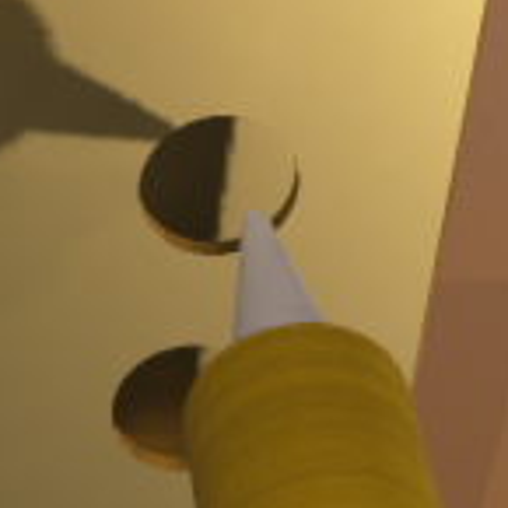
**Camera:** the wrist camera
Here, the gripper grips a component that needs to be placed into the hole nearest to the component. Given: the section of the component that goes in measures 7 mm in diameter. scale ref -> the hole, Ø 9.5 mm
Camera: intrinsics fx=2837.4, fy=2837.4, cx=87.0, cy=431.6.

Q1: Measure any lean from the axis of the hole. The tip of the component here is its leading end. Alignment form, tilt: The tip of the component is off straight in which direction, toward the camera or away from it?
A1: The tip is off straight by 2.2° toward the camera.
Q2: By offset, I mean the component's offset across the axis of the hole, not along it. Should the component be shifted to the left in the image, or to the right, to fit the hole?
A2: It should be shifted to the left.
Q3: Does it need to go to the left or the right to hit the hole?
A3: left
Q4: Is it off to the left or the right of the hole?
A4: right
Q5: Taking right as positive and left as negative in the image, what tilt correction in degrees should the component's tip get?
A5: -1.6°
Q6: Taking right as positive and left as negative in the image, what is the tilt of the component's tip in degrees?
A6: 1.6°
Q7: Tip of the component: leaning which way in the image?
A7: Right
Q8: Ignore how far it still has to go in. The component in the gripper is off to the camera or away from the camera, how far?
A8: To the camera, 1.4 mm.
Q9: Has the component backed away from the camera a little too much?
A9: No
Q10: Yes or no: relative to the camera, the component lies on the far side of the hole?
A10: No
